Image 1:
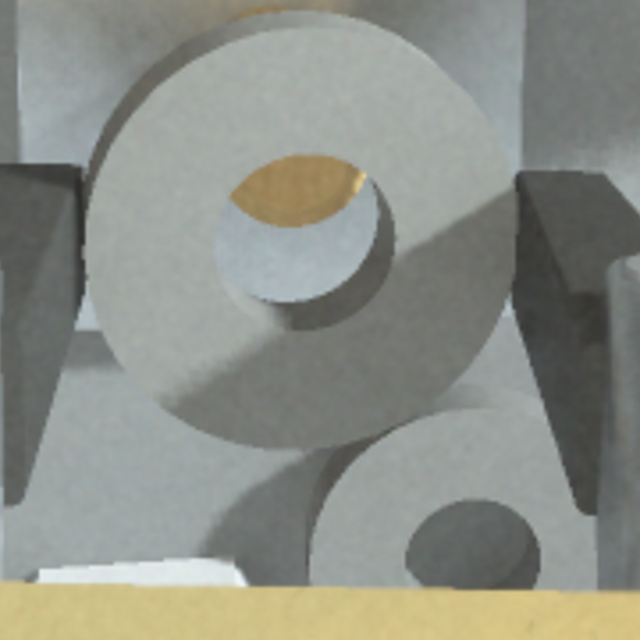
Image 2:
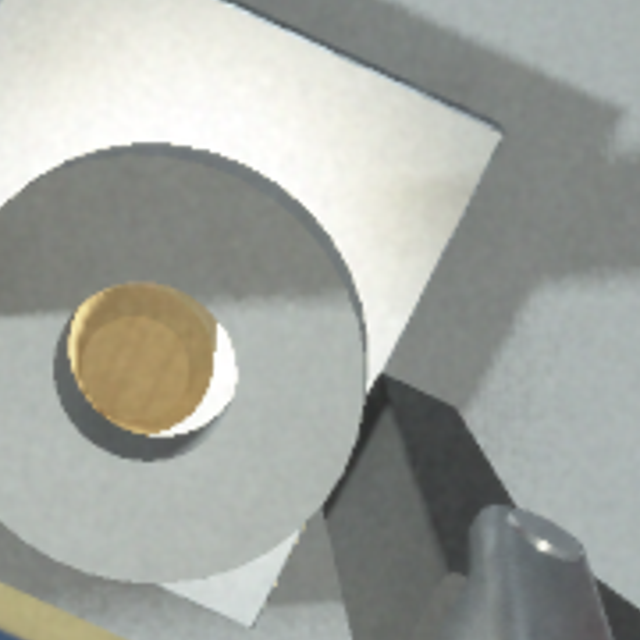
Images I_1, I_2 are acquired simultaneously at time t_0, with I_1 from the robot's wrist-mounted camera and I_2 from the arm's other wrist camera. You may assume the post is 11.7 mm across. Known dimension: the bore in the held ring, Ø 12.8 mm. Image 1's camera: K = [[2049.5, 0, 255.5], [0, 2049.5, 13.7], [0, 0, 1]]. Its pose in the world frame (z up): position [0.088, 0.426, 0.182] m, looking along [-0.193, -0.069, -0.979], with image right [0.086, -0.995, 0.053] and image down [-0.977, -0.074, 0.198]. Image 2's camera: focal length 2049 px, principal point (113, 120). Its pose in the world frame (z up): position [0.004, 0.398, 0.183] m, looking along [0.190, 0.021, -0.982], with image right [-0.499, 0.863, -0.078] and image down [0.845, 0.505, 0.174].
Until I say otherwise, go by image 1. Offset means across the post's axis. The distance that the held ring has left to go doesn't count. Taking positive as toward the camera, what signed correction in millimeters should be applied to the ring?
+3.0 mm
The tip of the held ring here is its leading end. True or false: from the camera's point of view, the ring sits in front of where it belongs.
False
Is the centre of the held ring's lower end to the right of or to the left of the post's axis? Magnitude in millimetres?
left, 1.2 mm
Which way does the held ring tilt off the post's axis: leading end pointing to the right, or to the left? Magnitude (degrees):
left, 5°
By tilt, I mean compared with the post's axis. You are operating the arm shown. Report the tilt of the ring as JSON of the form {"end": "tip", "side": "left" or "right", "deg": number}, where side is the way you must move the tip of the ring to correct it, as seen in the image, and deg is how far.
{"end": "tip", "side": "right", "deg": 5}
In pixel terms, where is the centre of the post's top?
(294, 158)
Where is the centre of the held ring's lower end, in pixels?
(291, 217)
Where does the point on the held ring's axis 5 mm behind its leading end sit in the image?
(302, 238)
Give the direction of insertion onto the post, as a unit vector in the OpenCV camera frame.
[-0.05, -0.20, 0.98]
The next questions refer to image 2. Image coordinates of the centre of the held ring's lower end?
(156, 350)
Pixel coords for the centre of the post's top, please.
(135, 368)
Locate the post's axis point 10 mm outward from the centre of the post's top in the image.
(125, 410)
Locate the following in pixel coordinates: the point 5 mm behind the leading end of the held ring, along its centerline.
(146, 368)
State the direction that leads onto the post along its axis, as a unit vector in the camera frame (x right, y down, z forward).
[0.08, -0.17, 0.98]
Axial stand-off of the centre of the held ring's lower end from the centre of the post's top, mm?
4.2 mm
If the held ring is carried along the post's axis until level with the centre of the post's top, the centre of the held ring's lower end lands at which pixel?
(159, 334)
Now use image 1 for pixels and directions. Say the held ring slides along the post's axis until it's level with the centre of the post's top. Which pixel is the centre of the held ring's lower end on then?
(287, 200)
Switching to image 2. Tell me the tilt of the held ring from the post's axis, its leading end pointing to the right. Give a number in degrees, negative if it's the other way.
+5
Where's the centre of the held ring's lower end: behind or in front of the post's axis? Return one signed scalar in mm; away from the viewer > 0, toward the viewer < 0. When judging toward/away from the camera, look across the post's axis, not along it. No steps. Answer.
-3.0
